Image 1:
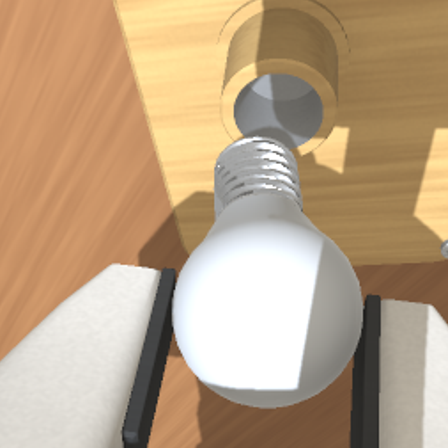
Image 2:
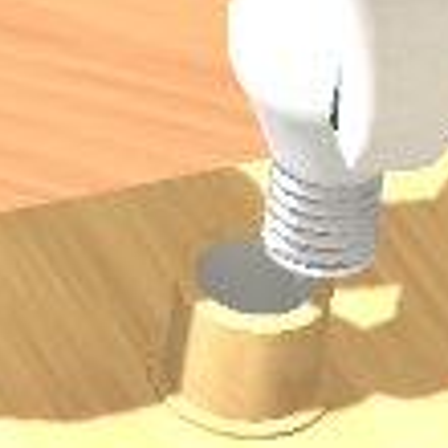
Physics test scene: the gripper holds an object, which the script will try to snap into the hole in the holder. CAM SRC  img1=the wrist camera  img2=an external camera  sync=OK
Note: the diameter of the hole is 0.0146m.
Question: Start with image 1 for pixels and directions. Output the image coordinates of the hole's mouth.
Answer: (278, 113)
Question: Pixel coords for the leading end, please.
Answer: (255, 168)
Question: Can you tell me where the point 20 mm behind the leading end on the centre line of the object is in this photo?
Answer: (262, 258)
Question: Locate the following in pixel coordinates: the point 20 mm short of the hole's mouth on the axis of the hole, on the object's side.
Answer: (271, 197)
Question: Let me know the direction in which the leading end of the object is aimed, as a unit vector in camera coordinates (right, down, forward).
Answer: [-0.04, -0.81, 0.59]
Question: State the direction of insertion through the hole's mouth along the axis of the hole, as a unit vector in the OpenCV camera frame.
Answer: [0.08, -0.80, 0.60]
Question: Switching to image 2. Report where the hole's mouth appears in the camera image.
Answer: (255, 275)
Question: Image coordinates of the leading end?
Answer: (318, 248)
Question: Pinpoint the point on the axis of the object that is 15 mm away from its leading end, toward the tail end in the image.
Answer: (329, 142)
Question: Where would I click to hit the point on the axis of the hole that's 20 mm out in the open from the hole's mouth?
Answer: (273, 147)
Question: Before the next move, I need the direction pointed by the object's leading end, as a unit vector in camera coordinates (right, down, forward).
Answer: [-0.03, 0.90, 0.44]
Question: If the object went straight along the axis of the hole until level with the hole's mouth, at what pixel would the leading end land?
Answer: (311, 288)
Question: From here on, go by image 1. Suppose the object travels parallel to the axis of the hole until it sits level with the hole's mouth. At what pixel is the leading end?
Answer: (257, 143)
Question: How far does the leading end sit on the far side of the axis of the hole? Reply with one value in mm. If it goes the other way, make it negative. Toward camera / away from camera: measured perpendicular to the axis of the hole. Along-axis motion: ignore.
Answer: 6.3
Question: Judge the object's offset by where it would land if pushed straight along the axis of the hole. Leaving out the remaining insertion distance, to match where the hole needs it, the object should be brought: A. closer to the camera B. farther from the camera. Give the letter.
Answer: A
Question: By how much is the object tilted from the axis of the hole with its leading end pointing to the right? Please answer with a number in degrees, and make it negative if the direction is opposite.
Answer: -7
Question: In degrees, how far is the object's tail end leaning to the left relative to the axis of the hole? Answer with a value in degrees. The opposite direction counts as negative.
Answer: -7
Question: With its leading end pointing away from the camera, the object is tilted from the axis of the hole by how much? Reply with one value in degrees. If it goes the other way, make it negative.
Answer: 0
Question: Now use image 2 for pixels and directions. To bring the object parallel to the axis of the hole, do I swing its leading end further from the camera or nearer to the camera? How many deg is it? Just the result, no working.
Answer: 7 degrees further
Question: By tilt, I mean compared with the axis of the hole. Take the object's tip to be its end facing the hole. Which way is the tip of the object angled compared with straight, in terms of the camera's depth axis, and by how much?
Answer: Toward the camera, 7°
